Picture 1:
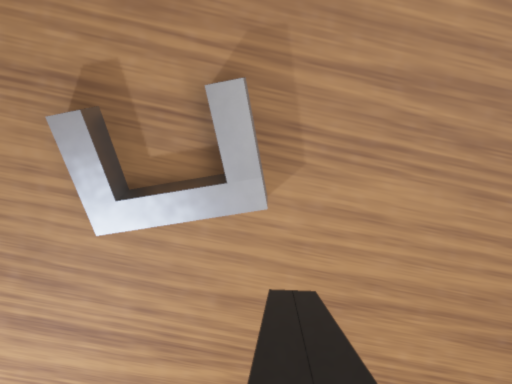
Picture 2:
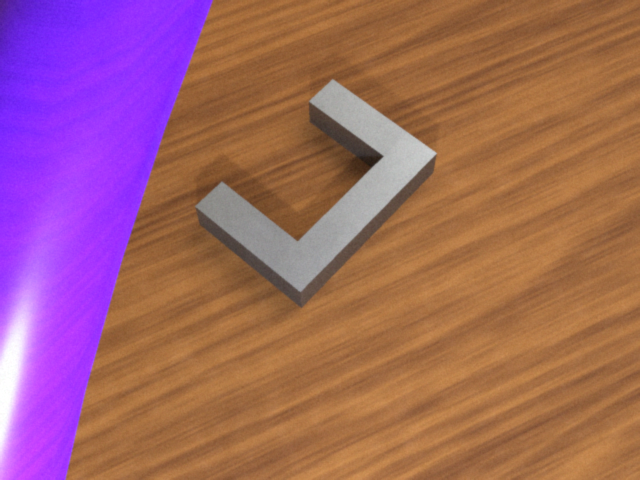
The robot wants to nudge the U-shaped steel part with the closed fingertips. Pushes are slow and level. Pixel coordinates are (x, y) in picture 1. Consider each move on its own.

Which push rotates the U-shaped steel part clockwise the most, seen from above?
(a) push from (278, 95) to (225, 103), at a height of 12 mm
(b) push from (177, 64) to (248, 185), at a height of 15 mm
(b)

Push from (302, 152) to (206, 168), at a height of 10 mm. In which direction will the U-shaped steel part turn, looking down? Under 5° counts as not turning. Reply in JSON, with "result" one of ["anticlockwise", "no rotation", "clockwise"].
{"result": "no rotation"}

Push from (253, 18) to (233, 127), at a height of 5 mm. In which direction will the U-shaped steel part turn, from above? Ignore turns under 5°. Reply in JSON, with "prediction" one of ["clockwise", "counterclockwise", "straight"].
{"prediction": "clockwise"}
